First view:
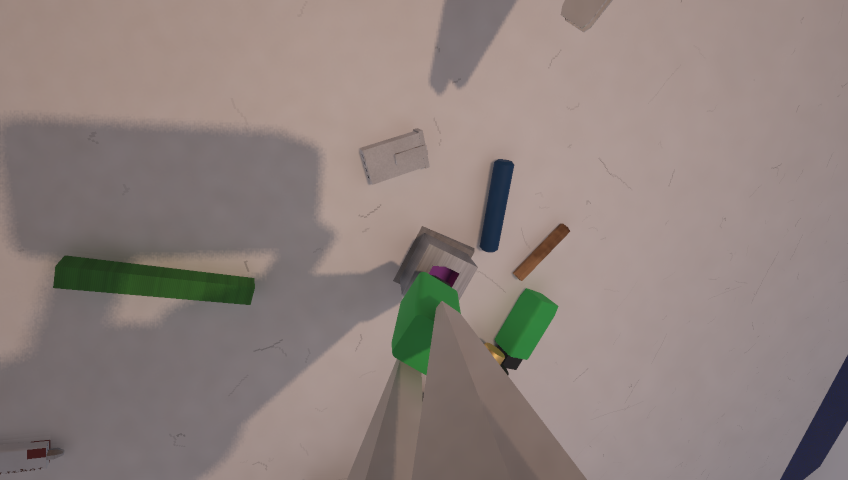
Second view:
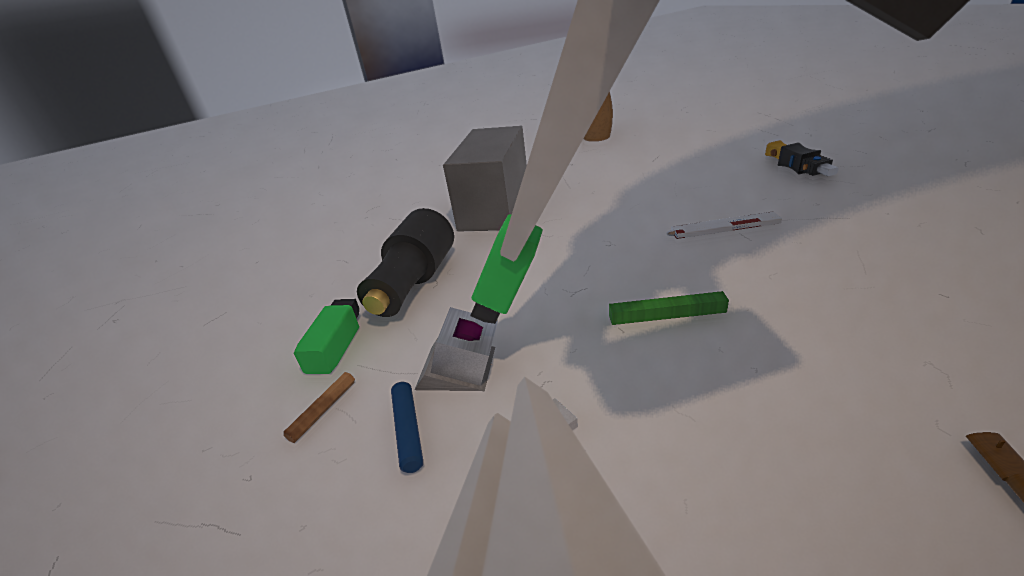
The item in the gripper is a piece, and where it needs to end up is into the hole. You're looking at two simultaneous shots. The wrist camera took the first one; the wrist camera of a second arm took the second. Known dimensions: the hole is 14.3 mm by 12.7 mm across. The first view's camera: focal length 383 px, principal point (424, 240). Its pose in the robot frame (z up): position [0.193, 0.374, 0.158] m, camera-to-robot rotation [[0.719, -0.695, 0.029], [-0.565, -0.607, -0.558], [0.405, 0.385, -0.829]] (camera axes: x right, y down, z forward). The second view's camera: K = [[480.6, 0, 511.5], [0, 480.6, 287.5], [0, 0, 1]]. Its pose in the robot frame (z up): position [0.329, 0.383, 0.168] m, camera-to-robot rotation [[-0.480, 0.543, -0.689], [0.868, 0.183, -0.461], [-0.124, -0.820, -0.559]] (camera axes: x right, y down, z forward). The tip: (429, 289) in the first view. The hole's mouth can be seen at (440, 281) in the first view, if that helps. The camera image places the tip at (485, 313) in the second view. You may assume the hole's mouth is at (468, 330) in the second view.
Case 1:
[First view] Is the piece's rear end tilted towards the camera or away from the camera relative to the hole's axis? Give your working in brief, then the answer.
Tip at (429, 289)
30 mm back along its center line: (428, 320)
If it were straight, that would be at (440, 322)
The difference has a component of 5.7 px towards the camera
At about 2.62 px/mm, that's 5.7 / 2.62 = 2.2 mm
Its rear end leans asin(2.2 / 30) = 4° that way, so its tip points away from the camera
Final answer: towards

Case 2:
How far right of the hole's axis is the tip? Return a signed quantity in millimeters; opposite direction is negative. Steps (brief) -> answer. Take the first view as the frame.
Tip at (429, 289), hole at (440, 281)
Gap along the axis ≈ 11.0 mm
Pushed straight in, it lands at (426, 280)
Its miss has a component of 12.7 px left
Scale that way ≈ 2.23 px/mm
Offset = 12.7 / 2.23 = 5.7 mm
Final answer: -5.7

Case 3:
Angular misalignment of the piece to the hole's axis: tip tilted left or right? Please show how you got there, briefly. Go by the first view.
Tip at (429, 289)
30 mm back along its center line: (428, 320)
If it were straight, that would be at (440, 322)
The difference has a component of 10.5 px left
At about 2.9 px/mm, that's 10.5 / 2.9 = 3.6 mm
Its rear end leans asin(3.6 / 30) = 7° that way, so its tip points right
Final answer: right

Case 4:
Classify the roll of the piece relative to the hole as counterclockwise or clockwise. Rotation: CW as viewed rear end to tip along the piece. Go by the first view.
clockwise

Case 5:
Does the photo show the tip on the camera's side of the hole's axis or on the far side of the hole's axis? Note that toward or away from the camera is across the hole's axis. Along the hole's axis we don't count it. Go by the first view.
camera's side
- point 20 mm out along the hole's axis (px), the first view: (447, 299)
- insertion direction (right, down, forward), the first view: [-0.11, -0.25, 0.96]
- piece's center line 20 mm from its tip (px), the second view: (499, 280)
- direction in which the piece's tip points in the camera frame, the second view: [-0.36, 0.76, 0.55]
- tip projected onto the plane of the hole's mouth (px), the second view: (481, 330)

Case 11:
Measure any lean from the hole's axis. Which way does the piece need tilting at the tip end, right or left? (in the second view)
Right
